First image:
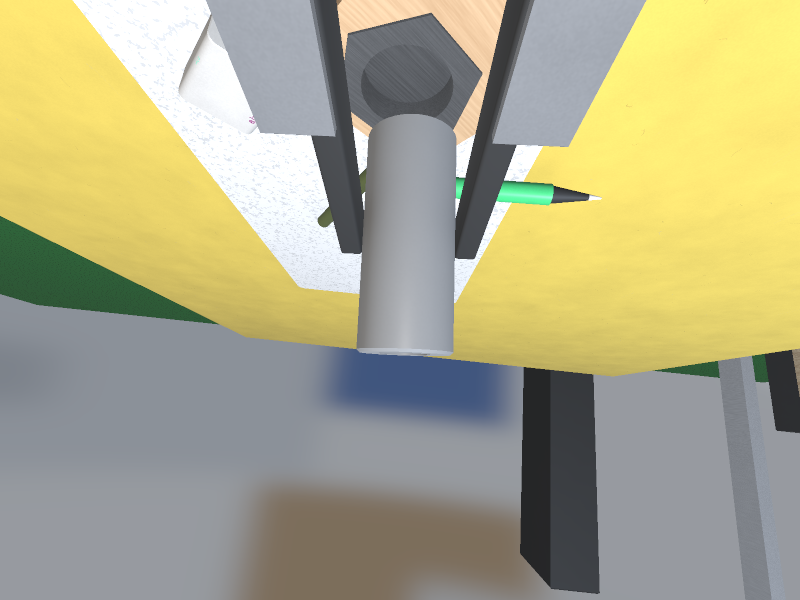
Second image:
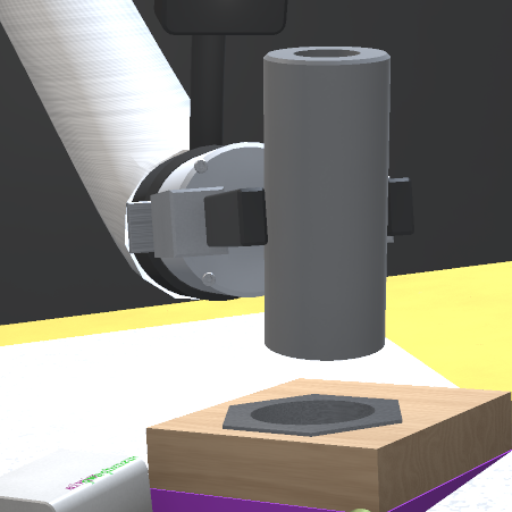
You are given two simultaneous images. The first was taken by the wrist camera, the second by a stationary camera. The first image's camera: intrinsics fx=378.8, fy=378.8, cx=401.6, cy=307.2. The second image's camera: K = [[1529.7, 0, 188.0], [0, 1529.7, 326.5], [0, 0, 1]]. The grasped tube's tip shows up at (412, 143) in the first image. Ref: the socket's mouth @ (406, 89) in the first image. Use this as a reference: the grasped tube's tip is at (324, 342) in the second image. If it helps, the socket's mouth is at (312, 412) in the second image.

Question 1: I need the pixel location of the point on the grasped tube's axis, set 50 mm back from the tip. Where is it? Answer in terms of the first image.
(408, 261)
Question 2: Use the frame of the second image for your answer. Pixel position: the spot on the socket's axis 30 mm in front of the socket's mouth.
(308, 314)
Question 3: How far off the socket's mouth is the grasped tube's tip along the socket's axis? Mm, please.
22.1 mm
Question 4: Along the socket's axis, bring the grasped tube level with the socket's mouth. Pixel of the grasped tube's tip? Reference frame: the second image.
(327, 414)
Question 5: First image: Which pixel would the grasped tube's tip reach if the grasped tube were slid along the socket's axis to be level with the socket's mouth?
(414, 101)
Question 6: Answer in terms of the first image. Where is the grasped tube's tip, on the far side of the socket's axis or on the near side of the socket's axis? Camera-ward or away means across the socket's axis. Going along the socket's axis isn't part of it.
Far side
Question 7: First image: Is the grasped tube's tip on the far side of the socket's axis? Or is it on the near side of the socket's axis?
Far side
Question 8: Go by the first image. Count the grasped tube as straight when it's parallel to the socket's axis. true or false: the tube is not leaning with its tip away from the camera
true
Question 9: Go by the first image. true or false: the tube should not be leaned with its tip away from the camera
false
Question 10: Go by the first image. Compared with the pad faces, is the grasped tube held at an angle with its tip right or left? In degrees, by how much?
Left, 1°
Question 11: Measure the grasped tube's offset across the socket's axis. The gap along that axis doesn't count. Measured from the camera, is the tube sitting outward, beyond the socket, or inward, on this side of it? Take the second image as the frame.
Inward
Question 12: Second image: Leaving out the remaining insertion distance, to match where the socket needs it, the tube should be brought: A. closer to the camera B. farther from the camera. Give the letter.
B
